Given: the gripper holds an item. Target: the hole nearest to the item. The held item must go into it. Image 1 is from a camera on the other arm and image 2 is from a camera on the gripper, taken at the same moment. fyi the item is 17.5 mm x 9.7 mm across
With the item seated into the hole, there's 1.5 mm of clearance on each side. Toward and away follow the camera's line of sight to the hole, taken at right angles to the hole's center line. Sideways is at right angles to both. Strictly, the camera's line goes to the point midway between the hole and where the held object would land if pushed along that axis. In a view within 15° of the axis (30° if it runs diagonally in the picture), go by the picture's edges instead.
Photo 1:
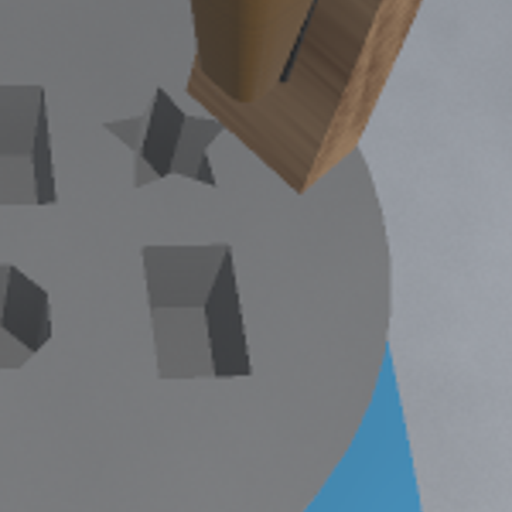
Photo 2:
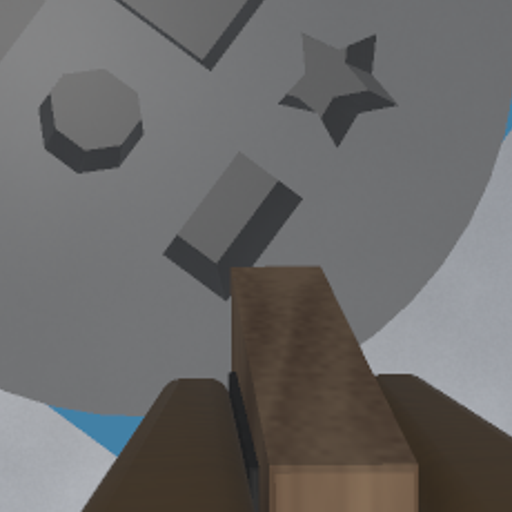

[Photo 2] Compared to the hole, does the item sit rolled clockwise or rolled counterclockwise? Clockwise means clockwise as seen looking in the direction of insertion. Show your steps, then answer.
Across its tip, its midline runs from (231, 345) to (320, 344)
Matched to the hole, that would run from (240, 318) to (311, 371)
So it's rolled about 38° counterclockwise
So: Counterclockwise

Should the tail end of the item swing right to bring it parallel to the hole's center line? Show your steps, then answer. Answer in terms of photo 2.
Tip at (276, 344)
20 mm back along its center line: (303, 447)
If it were straight, that would be at (312, 444)
The difference has a component of 9.0 px left
At about 11.63 px/mm, that's 9.0 / 11.63 = 0.8 mm
Its tail end leans asin(0.8 / 20) = 2° that way, so its tip points right
So: Yes

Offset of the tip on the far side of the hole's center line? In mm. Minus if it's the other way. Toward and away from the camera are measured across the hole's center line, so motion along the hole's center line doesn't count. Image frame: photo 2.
+0.2
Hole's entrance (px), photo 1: (195, 309)
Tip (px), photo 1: (270, 120)
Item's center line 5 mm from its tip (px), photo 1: (280, 94)
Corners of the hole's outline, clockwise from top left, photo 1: (141, 246), (229, 244), (251, 375), (159, 379)
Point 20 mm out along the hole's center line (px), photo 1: (226, 232)
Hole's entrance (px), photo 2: (232, 226)
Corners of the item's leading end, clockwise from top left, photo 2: (230, 265), (320, 265), (321, 424), (232, 424)
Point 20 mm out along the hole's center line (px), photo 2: (248, 269)
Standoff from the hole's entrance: 43.8 mm
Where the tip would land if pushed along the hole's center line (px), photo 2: (232, 227)
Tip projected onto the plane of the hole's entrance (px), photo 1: (196, 310)

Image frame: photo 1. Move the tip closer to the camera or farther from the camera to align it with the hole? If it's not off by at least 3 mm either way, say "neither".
neither

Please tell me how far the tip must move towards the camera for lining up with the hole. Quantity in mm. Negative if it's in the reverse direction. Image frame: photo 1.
-0.1
